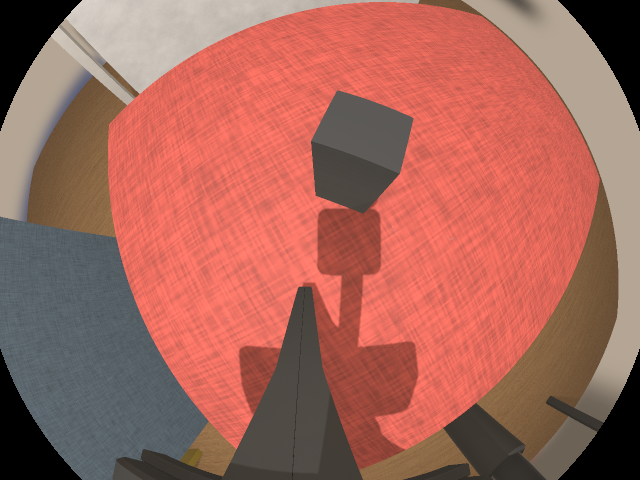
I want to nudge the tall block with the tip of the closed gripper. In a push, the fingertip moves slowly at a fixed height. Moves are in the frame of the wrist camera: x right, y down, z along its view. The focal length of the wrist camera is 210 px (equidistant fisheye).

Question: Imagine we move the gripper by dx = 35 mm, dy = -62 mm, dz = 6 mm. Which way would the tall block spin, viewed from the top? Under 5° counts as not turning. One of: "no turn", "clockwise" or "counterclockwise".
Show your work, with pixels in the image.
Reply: The push goes from (305, 289) to (359, 191).
In the image, it goes mostly up.
The center of mass is at (354, 163). Projected to the push's height, it's at (349, 179).
The push's line passes right of the center of mass.
Pushing up, right of the center of mass, turns it counterclockwise.
Answer: counterclockwise

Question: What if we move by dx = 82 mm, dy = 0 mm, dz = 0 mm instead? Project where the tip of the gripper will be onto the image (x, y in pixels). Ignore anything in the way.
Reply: (427, 285)

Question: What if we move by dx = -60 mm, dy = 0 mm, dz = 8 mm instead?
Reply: (221, 283)

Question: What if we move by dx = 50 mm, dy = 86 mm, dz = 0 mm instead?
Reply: (372, 392)

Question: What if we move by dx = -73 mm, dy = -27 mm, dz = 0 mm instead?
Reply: (200, 245)

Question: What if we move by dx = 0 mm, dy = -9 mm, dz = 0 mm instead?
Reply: (305, 274)
